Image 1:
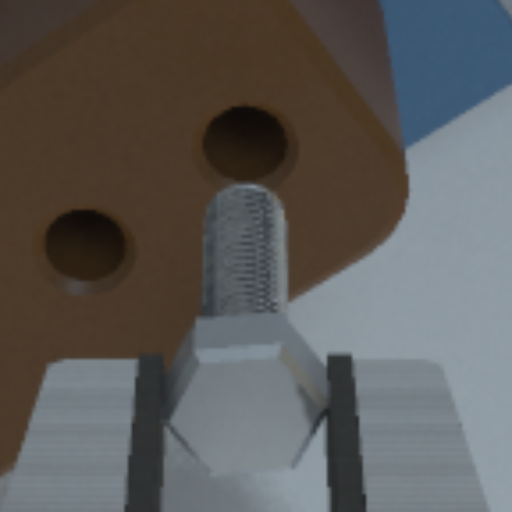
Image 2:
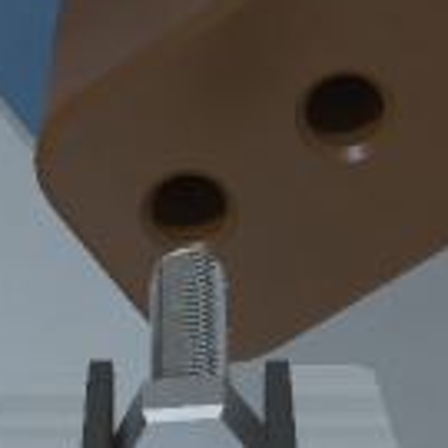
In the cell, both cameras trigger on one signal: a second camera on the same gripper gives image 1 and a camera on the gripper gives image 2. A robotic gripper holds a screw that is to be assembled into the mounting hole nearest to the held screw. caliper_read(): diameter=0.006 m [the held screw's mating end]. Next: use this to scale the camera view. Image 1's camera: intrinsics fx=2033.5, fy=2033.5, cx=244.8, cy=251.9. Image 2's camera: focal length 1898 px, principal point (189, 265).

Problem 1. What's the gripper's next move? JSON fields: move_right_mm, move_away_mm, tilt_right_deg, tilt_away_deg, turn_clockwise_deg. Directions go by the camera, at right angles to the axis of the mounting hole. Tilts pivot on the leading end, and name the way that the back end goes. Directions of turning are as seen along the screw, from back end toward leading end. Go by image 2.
{"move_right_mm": 0.0, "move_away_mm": 0.0, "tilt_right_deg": 0, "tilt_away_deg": 0, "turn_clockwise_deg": 0}
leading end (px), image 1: (245, 217)
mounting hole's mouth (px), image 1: (245, 148)
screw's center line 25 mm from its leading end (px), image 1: (245, 409)
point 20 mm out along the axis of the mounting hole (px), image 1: (245, 278)
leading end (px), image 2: (189, 279)
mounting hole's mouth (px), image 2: (189, 213)
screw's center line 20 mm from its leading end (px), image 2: (189, 422)
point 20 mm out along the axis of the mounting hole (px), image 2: (189, 338)
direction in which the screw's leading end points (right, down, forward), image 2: [0.00, -0.49, 0.87]
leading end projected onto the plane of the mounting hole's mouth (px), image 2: (189, 213)
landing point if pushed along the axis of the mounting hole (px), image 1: (245, 148)
